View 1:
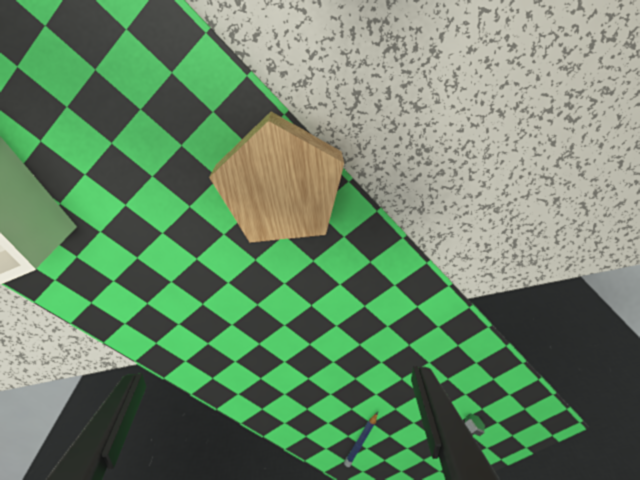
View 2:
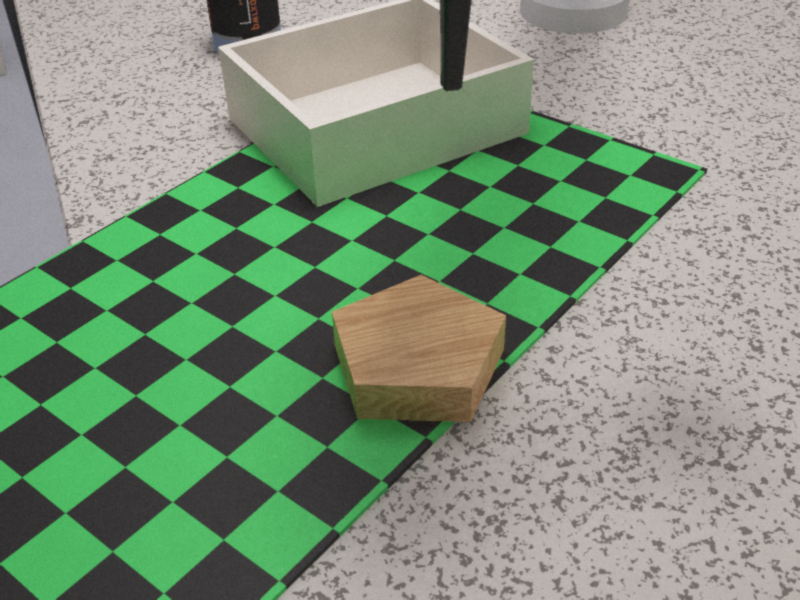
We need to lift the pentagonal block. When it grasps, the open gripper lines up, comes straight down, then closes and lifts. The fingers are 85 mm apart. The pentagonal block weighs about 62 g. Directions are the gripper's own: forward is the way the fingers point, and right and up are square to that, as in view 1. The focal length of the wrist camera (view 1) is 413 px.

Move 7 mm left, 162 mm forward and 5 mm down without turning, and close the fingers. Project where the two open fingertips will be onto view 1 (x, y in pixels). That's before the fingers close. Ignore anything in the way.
(217, 186) and (346, 185)

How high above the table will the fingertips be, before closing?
13 mm

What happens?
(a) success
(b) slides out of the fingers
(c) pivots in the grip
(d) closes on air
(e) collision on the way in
a

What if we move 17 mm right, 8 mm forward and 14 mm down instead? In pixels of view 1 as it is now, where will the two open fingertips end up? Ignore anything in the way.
(209, 387) and (449, 381)

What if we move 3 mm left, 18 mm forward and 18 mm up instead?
(143, 298) and (398, 293)

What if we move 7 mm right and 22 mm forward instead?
(185, 328) and (417, 323)

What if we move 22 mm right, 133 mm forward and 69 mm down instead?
(265, 290) and (389, 287)
